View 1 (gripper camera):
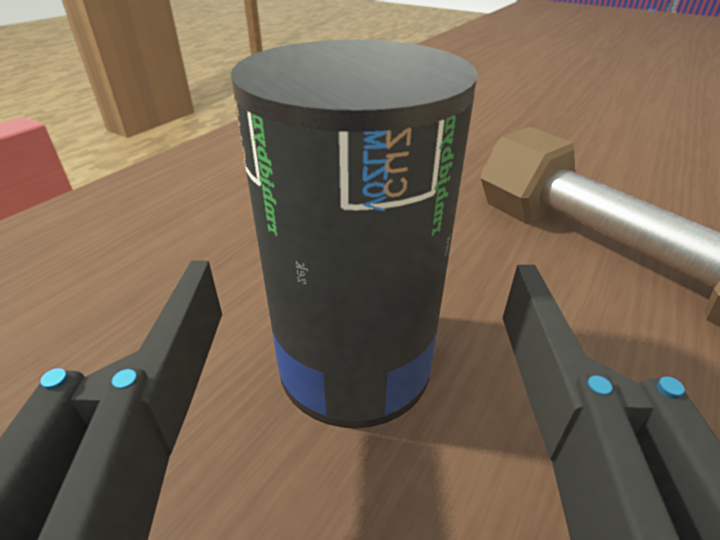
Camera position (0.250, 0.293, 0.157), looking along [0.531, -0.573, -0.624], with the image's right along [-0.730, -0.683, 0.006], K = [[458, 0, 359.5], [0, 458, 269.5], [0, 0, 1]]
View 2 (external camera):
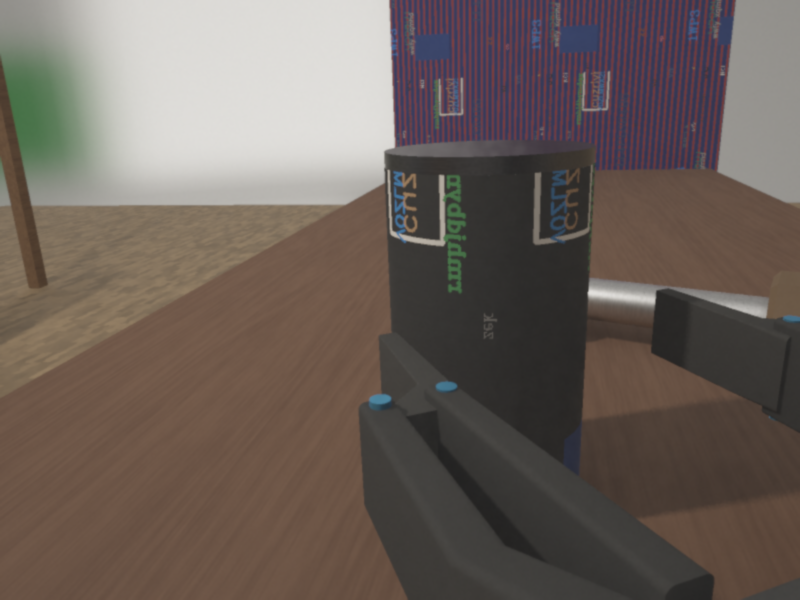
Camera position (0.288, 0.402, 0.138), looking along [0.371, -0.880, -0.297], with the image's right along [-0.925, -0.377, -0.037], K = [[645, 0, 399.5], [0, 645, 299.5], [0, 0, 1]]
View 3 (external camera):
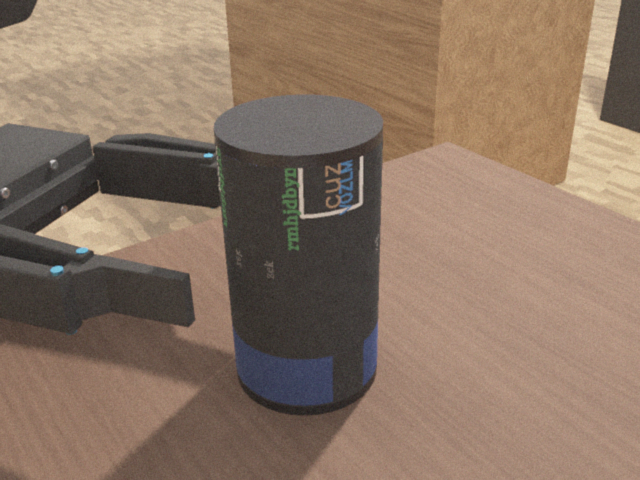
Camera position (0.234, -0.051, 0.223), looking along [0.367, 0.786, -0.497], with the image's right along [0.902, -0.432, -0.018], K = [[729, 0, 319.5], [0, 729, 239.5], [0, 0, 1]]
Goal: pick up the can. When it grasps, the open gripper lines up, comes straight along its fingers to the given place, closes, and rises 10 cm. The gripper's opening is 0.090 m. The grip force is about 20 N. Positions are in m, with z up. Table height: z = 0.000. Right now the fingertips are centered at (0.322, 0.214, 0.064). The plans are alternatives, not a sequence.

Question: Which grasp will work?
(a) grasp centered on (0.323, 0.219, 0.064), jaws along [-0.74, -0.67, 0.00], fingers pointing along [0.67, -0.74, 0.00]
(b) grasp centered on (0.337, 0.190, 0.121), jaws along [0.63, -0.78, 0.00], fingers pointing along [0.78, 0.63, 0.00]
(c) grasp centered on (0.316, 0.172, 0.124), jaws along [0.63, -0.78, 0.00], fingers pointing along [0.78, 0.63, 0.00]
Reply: (b)
